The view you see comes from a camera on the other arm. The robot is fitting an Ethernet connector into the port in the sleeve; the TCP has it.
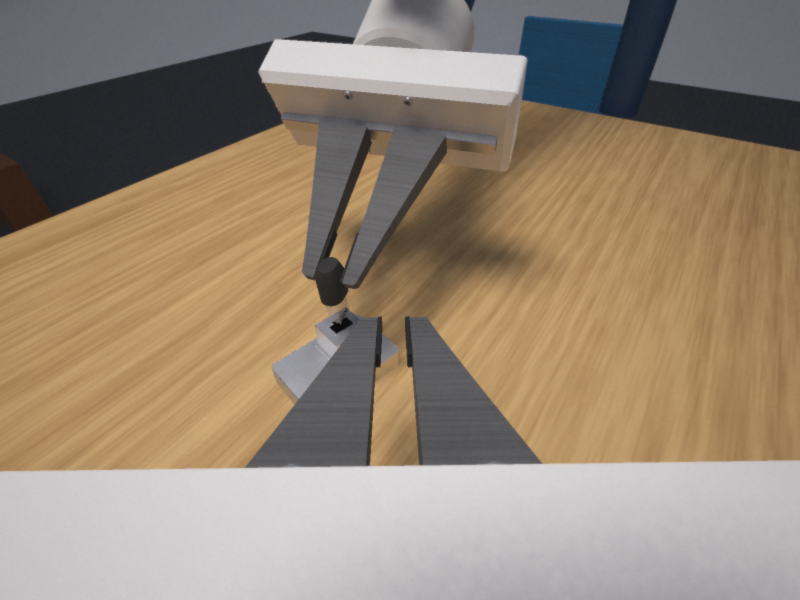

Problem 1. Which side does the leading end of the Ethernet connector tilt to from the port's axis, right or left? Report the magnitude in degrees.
right, 3°
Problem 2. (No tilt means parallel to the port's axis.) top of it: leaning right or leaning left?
left
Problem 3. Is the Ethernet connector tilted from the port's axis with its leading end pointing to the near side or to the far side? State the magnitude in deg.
far side, 1°
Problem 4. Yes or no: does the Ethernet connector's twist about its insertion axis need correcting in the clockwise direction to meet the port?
Yes
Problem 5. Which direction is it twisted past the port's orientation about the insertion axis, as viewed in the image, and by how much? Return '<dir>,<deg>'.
counterclockwise,29
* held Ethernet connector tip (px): (339, 315)
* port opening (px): (341, 325)
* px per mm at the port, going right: 1.8
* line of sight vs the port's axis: 45°
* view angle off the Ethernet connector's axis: 46°
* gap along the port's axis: 8 mm
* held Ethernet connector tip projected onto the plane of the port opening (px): (341, 325)
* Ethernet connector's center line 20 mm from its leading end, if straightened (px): (335, 287)
